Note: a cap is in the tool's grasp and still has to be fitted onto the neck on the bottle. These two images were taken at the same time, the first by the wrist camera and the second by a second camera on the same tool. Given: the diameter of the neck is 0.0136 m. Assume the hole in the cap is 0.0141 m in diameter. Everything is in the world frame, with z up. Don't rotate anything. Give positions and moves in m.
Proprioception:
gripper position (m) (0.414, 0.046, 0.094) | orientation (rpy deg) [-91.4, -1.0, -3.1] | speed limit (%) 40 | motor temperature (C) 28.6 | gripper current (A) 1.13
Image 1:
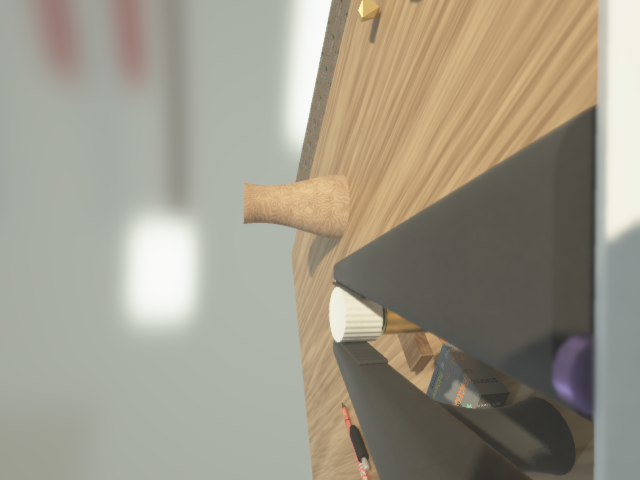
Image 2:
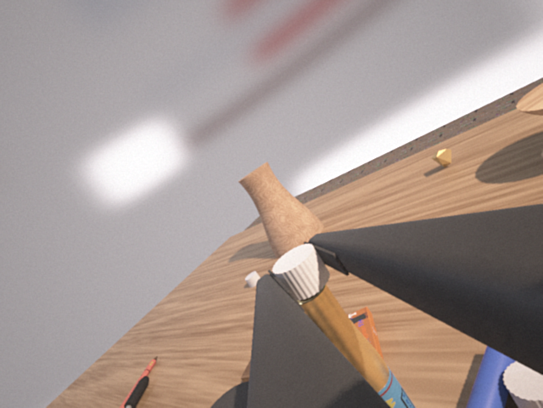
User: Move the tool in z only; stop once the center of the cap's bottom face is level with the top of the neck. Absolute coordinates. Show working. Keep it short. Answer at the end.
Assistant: Now at (0.414, 0.046, 0.094)
Move by (0.000, 0.000, -0.004)
x: 0.414 + 0.000 = 0.414
y: 0.046 + 0.000 = 0.046
z: 0.094 - 0.004 = 0.090
=> (0.414, 0.046, 0.090)
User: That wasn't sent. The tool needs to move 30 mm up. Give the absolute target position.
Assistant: (0.414, 0.046, 0.124)
